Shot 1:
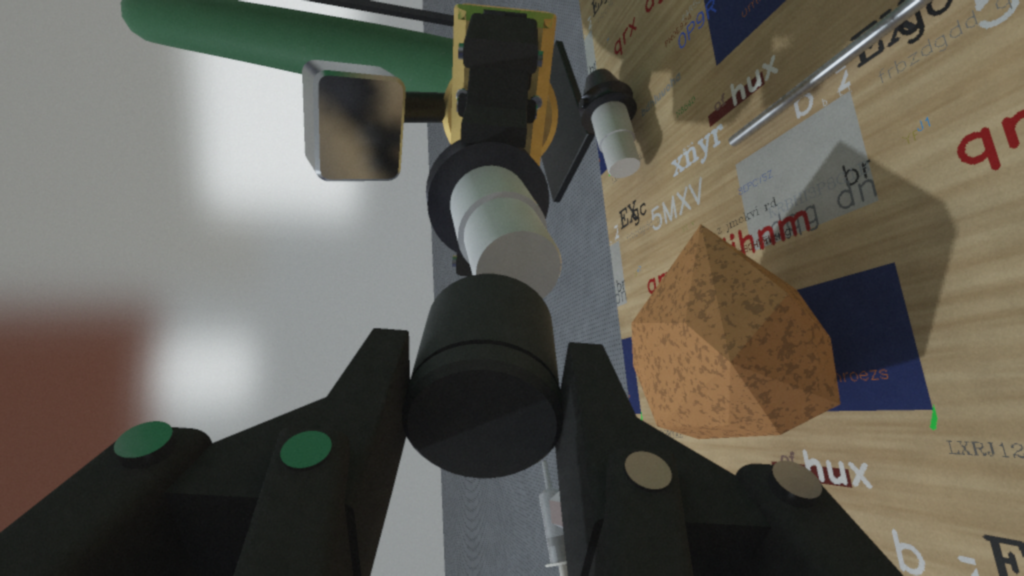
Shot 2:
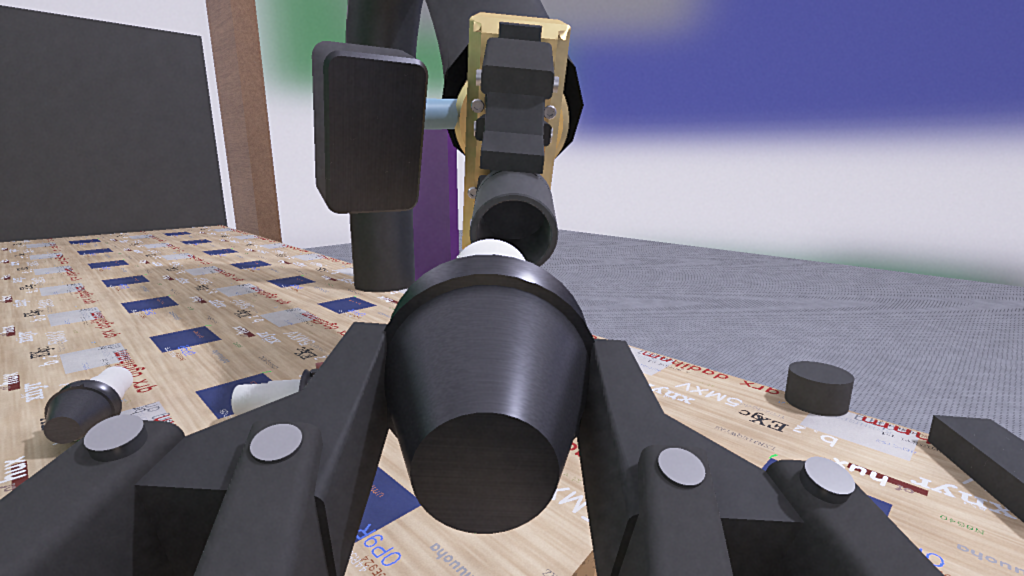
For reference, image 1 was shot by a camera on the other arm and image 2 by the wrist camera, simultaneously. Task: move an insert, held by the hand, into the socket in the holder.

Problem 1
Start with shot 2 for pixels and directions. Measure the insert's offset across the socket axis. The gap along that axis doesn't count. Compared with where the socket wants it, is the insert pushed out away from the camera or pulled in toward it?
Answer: Pushed out
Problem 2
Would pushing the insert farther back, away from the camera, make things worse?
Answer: Yes
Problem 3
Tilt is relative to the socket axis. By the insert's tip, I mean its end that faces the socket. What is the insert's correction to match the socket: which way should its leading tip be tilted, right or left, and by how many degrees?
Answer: Right, 2 degrees
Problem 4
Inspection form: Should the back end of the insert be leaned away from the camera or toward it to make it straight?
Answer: The back end should be leaned 11° away from the camera.
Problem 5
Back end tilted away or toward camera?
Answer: toward
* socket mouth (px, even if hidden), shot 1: (490, 327)
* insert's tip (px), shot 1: (518, 271)
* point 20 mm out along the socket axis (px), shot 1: (493, 275)
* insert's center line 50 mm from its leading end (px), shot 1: (484, 192)
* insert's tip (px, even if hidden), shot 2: (490, 276)
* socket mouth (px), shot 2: (513, 236)
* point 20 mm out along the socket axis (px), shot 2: (513, 273)
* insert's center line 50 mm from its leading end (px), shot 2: (487, 382)
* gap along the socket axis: 13 mm
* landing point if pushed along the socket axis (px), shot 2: (492, 251)
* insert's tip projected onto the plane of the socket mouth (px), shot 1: (519, 305)
